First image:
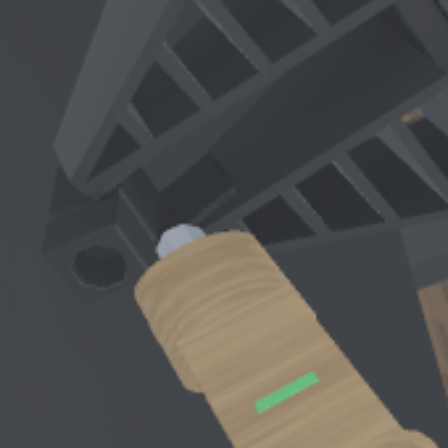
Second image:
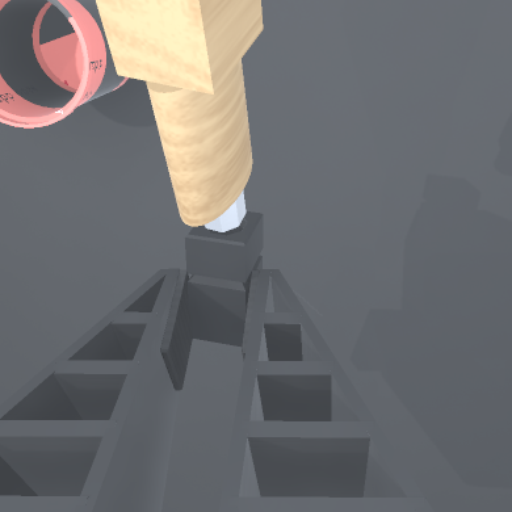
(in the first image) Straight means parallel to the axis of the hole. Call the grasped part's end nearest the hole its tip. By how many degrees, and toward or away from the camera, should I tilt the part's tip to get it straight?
10.8 degrees, toward the camera.
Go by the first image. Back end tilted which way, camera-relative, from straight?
Toward the camera.
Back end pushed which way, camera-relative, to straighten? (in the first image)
Away from the camera.
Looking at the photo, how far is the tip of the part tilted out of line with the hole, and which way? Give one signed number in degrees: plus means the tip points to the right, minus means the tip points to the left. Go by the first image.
-15.0°
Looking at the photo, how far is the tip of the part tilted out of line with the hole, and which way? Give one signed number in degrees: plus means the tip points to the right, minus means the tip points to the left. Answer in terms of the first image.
-15.0°
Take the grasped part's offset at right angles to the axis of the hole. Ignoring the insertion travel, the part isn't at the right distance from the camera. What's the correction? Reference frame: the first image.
Move it farther from the camera.
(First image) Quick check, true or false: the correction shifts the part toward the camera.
False
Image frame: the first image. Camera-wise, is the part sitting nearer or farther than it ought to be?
nearer
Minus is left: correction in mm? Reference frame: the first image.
-9.8 mm
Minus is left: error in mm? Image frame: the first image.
9.8 mm
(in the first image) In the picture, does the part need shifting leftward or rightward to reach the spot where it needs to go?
It needs shifting leftward.
